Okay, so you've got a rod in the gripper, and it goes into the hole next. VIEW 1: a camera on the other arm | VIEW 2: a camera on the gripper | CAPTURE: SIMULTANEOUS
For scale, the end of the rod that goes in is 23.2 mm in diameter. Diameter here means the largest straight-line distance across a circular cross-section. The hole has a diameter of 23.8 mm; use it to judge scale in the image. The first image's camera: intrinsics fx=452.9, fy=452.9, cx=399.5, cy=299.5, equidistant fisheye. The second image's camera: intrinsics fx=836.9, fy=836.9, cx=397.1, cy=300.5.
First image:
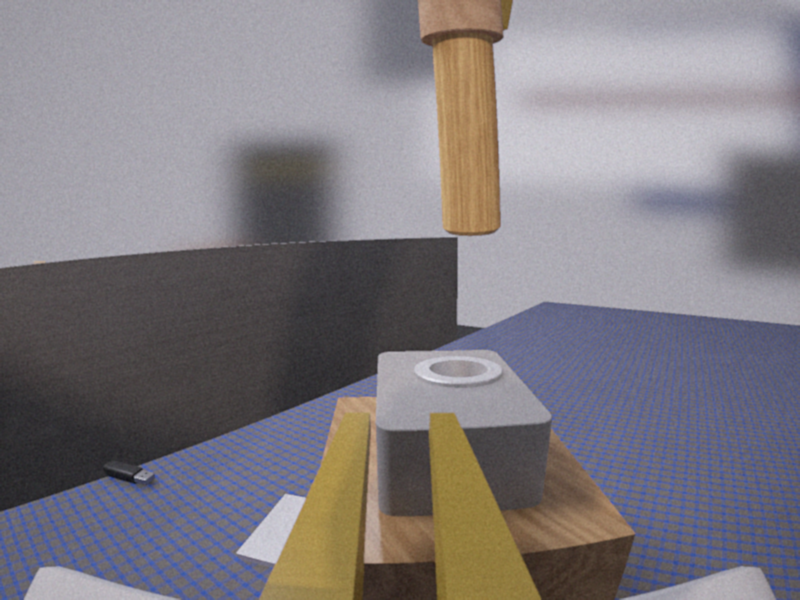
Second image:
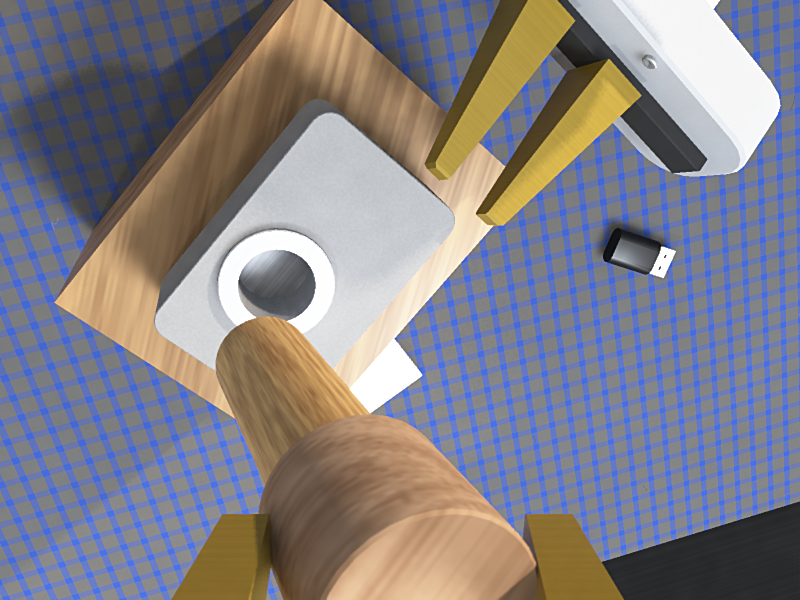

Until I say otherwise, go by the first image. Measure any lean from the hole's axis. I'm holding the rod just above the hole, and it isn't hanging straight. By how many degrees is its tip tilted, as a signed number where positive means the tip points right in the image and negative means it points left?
2°

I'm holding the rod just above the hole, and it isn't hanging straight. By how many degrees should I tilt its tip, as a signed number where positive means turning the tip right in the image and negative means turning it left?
-2°

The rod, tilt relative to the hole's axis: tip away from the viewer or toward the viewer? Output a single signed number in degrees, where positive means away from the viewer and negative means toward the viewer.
+10

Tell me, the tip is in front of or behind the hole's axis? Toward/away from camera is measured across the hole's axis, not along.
behind

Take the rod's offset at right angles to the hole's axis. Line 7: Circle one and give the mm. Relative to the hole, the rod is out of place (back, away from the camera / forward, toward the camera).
Back, away from the camera, 5 mm
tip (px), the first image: (471, 231)
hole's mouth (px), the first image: (458, 368)
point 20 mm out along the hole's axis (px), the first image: (459, 319)
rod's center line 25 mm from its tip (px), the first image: (469, 168)
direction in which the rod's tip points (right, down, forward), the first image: [0.06, 0.94, 0.32]
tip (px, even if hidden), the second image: (262, 360)
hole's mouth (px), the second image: (277, 286)
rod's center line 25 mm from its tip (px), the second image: (284, 395)
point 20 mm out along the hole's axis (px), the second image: (281, 309)
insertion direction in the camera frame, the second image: [-0.19, -0.34, 0.92]
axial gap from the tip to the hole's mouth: 54 mm
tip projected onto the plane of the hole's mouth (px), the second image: (254, 286)
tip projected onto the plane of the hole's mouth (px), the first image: (469, 364)
